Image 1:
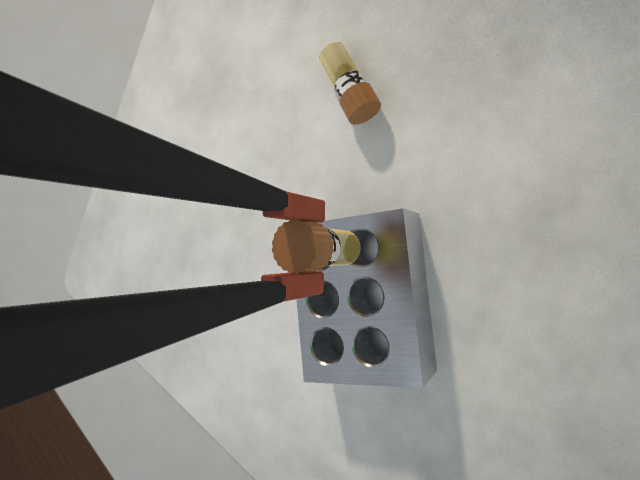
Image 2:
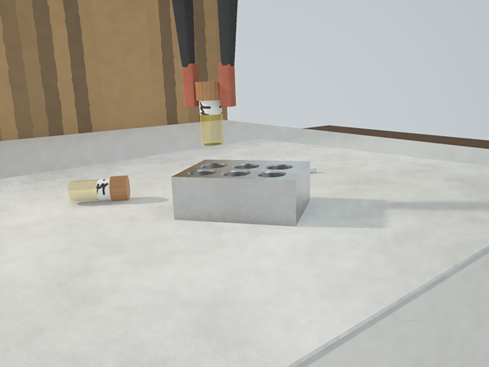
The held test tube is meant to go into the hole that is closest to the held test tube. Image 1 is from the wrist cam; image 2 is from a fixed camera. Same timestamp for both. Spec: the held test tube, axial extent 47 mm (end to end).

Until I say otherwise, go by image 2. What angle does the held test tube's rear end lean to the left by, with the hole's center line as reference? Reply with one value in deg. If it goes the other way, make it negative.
0
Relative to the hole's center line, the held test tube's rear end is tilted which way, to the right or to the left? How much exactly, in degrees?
0°
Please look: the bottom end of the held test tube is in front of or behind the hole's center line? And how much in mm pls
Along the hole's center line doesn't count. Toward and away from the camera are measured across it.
0.7 mm in front
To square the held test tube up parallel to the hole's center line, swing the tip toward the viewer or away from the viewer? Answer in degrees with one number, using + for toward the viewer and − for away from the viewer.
0
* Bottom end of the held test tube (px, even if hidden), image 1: [345, 247]
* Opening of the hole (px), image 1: [360, 247]
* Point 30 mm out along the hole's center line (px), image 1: [334, 247]
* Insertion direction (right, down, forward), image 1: [0.46, 0.02, 0.89]
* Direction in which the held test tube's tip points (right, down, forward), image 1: [0.47, 0.03, 0.88]
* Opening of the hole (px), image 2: [214, 165]
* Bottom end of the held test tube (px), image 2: [212, 144]
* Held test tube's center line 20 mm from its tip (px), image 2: [211, 117]
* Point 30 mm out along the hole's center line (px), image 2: [212, 126]
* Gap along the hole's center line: 16.8 mm
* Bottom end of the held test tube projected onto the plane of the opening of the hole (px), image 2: [213, 165]
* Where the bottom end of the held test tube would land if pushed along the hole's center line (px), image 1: [359, 248]
